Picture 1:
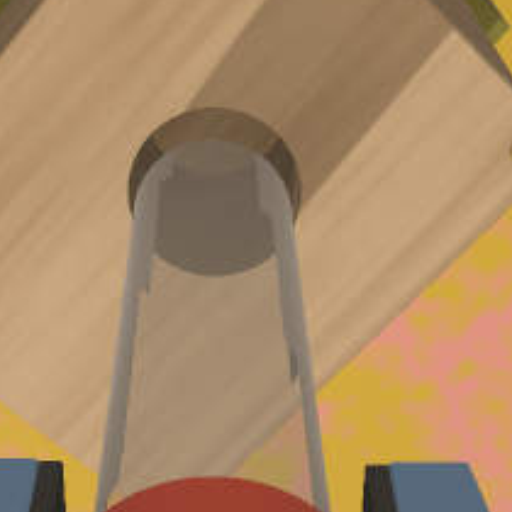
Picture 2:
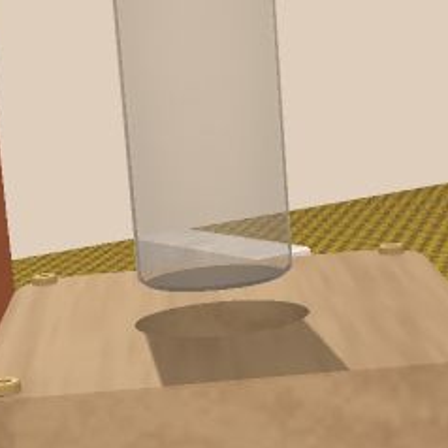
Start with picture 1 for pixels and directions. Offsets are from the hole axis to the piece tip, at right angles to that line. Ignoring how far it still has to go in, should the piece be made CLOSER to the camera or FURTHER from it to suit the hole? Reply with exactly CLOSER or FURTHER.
CLOSER

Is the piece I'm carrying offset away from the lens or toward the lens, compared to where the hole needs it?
It's offset away from the lens.

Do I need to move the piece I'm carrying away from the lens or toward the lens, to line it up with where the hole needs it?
I need to move it toward the lens.
